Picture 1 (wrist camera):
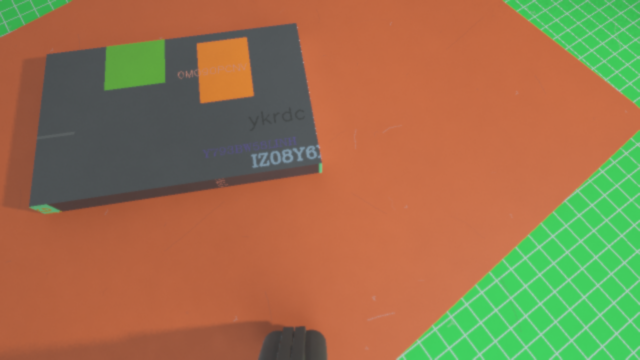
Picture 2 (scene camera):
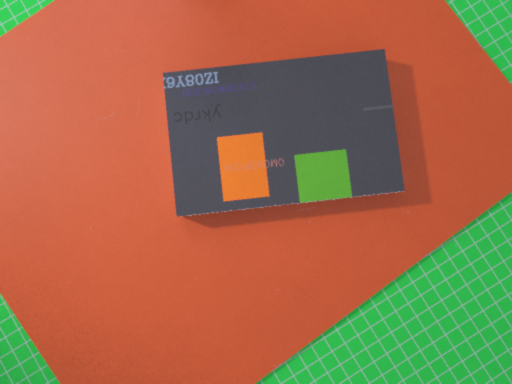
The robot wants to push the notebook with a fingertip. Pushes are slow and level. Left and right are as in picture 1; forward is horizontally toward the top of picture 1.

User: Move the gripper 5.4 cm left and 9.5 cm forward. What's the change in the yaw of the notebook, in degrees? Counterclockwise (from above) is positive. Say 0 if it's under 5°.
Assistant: 0
